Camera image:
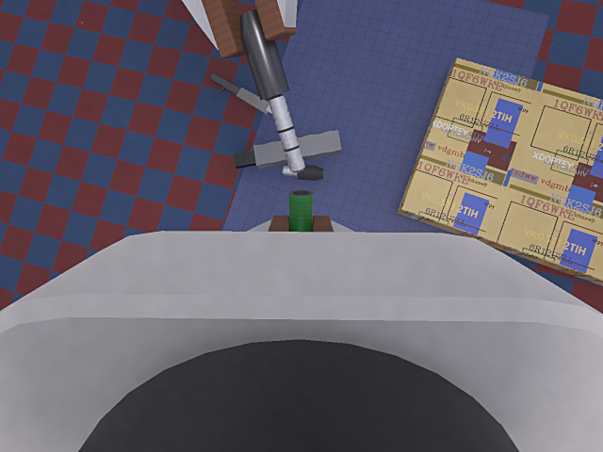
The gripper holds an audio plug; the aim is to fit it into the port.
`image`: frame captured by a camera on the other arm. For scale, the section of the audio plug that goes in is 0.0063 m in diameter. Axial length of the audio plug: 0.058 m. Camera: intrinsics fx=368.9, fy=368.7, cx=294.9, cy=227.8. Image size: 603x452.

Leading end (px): (298, 170)
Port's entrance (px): (301, 193)
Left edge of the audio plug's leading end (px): (293, 172)
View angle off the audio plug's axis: 78°
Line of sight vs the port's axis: 74°
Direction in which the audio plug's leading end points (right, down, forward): [0.29, 0.89, 0.34]
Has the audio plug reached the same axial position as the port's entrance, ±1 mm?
No
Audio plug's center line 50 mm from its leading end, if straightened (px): (299, 31)
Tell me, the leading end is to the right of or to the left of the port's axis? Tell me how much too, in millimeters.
Left, 1.2 mm
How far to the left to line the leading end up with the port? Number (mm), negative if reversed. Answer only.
-1.2
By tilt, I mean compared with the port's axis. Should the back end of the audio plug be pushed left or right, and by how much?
Right, 17°
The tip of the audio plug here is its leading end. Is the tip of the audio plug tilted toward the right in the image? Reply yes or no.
yes
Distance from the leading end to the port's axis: 2.1 mm
